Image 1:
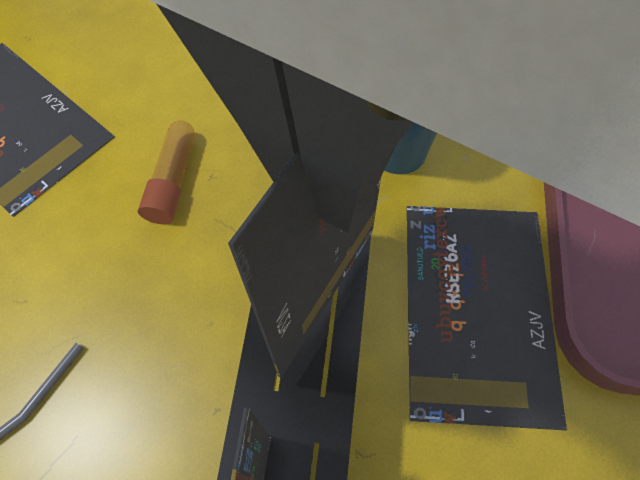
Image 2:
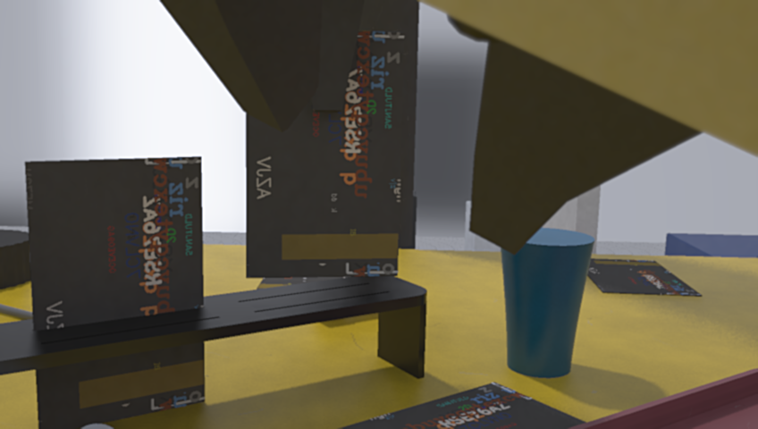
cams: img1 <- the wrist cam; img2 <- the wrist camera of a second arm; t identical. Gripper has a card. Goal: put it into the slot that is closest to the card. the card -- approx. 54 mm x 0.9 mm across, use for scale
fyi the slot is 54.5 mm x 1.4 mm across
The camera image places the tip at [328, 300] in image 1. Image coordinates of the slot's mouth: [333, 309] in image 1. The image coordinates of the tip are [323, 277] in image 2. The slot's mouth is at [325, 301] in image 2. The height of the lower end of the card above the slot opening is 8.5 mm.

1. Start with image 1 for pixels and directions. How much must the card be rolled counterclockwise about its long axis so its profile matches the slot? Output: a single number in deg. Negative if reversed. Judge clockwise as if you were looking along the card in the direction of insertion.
24

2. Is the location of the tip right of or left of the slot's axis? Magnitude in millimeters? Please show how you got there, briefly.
Tip at [328, 300], slot at [333, 309]
Gap along the axis ≈ 8.5 mm
Pushed straight in, it lands at [328, 309]
Its miss has a component of 5.3 px left
Scale that way ≈ 3.17 px/mm
Offset = 5.3 / 3.17 = 1.7 mm
Final answer: Left, 1.7 mm

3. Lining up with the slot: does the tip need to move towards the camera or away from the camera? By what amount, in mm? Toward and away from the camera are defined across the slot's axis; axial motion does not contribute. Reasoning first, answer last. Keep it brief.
Image 1: tip at [328, 300], slot at [333, 309]
Image 2: tip at [323, 277], slot at [325, 301]
Let g be the gap along the axis, d the offset away from image 1's camera, and s the offset to the right in image 1
s ≈ -1.7 mm
In image 1 it looks 2.6 mm out along the axis: 0.32 g + 0.95 d + 0.01 s = 2.6
In image 2 it looks 8.5 mm out along the axis: 0.96 g + 0.15 d - 0.23 s = 8.5
Solving: g = 8.5 mm, d = -0.1 mm
Final answer: Away, 0.1 mm

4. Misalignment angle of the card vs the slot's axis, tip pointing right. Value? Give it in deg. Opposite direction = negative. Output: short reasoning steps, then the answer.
Tip at [328, 300]
30 mm back along its center line: [328, 258]
If it were straight, that would be at [330, 259]
The difference has a component of 1.8 px left
At about 3.98 px/mm, that's 1.8 / 3.98 = 0.5 mm
Its tail end leans asin(0.5 / 30) = 1° that way, so its tip points right
Final answer: 1
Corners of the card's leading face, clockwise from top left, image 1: [368, 234], [370, 235], [283, 374], [281, 372]
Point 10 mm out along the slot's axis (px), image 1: [334, 298]
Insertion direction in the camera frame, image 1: [0.00, 0.44, 0.90]
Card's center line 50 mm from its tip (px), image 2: [324, 135]
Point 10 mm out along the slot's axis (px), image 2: [325, 273]
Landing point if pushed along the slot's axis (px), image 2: [322, 300]
